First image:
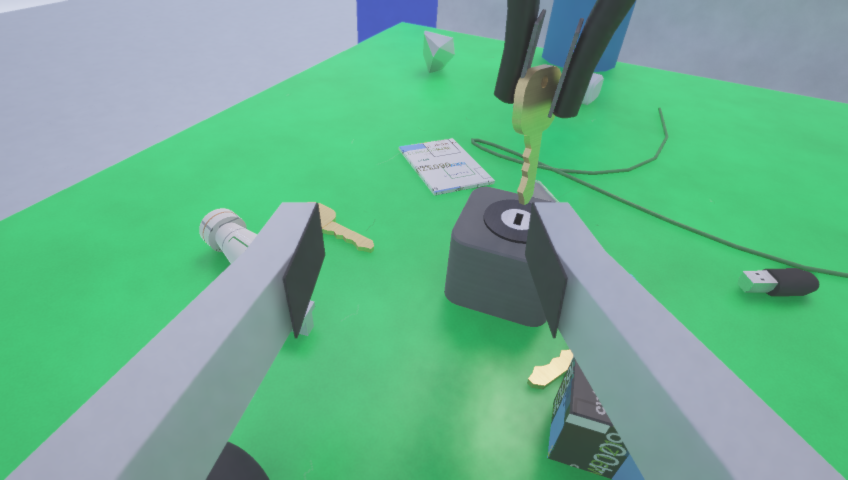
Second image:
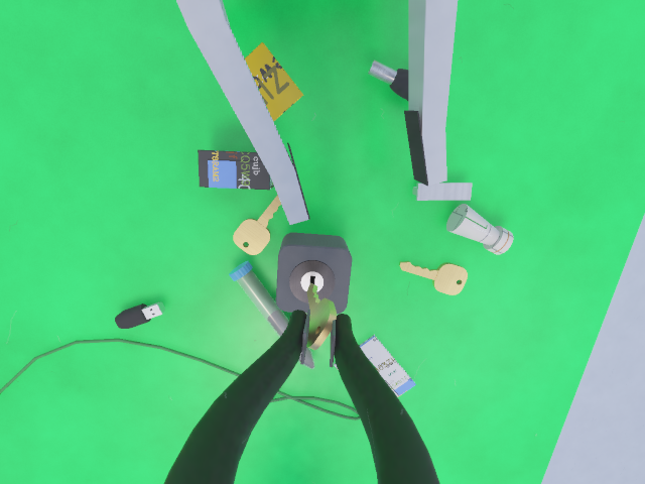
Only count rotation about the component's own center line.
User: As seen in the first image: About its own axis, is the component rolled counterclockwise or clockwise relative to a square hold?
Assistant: clockwise
